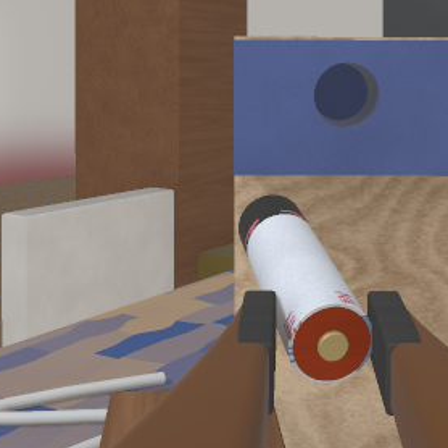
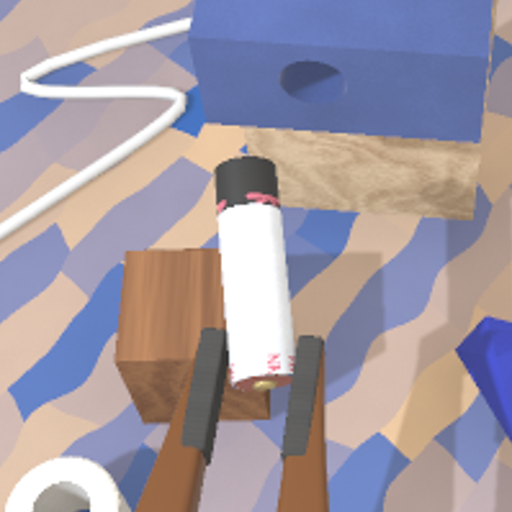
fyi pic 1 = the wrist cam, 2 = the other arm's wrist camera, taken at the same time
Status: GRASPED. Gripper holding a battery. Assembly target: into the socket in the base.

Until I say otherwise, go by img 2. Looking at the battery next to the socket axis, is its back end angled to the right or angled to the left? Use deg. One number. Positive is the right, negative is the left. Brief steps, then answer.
Tip at (245, 168)
50 mm back along its center line: (259, 330)
If it were straight, that would be at (216, 318)
The difference has a component of 44.5 px to the right
At about 3.64 px/mm, that's 44.5 / 3.64 = 12.2 mm
Its back end leans asin(12.2 / 50) = 14° that way, so its tip points to the left
Final answer: 14
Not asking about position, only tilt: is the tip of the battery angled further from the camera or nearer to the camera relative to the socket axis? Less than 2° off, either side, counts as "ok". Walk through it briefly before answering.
If it were straight, the battery would be seen about 57° from end-on
It's seen about 66° from end-on
Its back end leans 66 - 57 = 9° further from the camera, so its tip points nearer to the camera
Final answer: nearer
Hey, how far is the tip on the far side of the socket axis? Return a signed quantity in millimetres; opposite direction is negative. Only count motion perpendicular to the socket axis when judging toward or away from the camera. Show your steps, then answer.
Tip at (245, 168), socket at (313, 82)
Gap along the axis ≈ 5.7 mm
Pushed straight in, it lands at (248, 152)
Its miss has a component of 79.8 px further from the camera
Scale that way ≈ 2.04 px/mm
Offset = 79.8 / 2.04 = 39.1 mm
Final answer: 39.1
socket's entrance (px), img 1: (347, 95)
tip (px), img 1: (270, 225)
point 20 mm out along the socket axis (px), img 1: (352, 98)
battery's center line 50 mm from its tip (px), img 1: (314, 309)
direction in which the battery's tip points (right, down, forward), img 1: [-0.21, -0.22, 0.95]
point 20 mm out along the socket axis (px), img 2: (303, 142)
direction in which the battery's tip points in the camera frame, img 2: [-0.13, -0.92, 0.37]
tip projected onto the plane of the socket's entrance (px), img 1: (270, 221)
